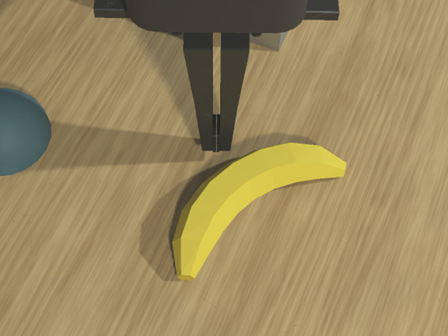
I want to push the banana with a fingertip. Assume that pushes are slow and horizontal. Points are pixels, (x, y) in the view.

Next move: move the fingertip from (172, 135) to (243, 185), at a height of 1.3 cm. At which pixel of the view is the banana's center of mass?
(246, 190)

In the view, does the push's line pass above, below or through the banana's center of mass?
Through it

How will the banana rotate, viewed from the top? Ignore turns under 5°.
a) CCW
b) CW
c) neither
c
